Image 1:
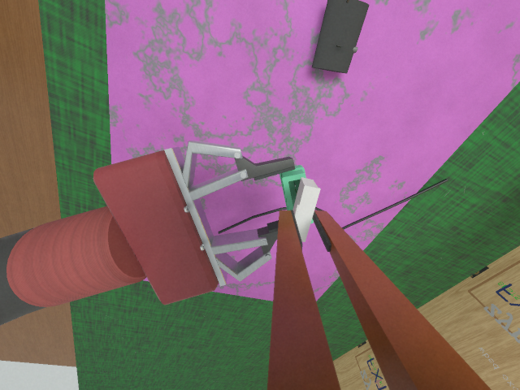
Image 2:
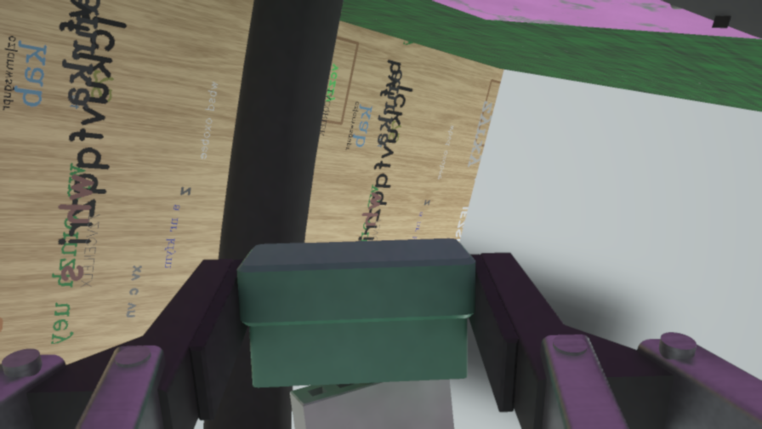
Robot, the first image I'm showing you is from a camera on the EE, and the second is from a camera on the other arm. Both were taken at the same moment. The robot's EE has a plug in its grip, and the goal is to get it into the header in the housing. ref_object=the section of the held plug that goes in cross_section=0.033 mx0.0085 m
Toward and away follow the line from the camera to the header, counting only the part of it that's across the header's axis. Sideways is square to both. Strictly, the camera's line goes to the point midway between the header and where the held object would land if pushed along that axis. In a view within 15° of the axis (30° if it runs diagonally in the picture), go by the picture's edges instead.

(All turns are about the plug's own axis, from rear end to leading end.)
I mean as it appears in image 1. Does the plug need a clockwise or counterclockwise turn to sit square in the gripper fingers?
Counterclockwise
